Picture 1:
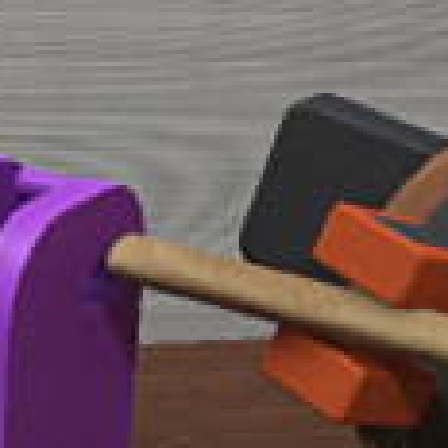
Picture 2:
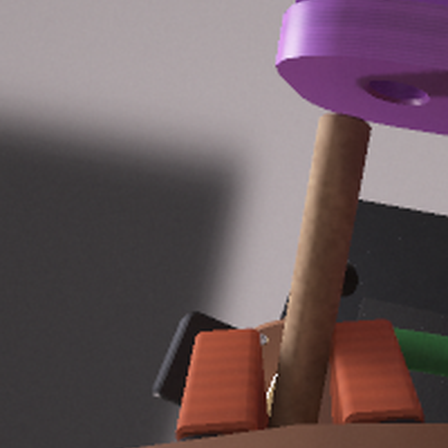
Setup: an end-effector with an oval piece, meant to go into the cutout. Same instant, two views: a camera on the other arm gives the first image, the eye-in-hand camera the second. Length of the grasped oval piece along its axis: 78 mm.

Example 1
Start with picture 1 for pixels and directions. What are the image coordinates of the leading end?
(123, 256)
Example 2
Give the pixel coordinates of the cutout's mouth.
(100, 284)
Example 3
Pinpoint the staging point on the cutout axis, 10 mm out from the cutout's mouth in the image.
(161, 299)
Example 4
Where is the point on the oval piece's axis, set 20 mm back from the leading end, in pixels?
(248, 289)
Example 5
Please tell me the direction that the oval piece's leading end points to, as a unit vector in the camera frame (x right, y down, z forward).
[-0.89, -0.29, 0.34]
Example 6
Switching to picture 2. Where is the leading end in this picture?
(345, 121)
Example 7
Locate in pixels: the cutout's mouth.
(396, 93)
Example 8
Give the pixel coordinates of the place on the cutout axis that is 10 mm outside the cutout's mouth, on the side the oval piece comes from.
(379, 177)
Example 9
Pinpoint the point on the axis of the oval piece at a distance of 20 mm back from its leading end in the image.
(318, 278)
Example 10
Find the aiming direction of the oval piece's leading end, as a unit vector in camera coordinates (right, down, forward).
[0.17, -0.97, -0.17]
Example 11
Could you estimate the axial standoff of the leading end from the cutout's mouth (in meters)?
0.0039
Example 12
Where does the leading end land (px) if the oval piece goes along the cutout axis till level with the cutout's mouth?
(352, 88)
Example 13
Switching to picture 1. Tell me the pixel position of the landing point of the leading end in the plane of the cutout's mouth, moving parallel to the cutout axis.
(99, 250)
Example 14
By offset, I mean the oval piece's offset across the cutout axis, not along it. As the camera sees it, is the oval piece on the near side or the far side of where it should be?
the near side
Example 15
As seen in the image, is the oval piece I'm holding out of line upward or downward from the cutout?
upward
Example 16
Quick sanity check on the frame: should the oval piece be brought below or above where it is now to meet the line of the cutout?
Below
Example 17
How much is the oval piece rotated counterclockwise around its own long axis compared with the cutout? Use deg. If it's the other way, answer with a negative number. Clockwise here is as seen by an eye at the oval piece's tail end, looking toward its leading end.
-6
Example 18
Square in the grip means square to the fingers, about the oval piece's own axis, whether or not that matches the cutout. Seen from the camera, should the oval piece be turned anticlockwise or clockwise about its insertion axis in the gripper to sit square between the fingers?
Clockwise
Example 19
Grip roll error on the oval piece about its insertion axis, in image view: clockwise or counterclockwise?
counterclockwise
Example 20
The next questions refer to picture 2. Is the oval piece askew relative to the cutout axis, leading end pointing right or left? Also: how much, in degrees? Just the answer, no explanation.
1 deg left
